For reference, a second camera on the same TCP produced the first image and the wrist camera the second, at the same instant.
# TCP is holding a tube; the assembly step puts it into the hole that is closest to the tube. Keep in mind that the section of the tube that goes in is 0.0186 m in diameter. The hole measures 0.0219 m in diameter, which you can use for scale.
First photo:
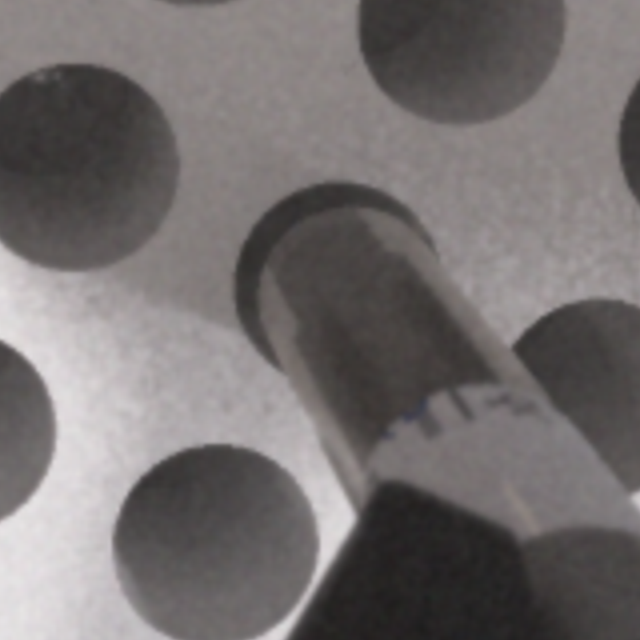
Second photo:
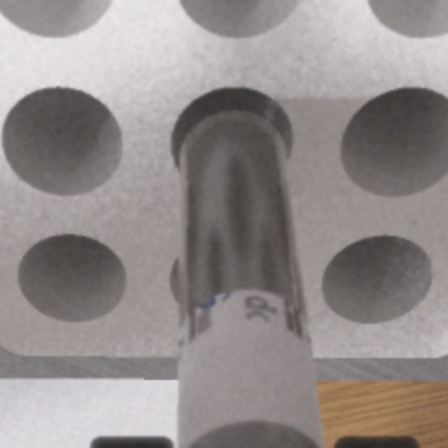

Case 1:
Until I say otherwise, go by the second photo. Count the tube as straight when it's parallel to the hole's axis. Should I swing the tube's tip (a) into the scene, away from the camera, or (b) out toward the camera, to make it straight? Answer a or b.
b
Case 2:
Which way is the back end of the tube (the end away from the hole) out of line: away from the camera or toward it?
Toward it
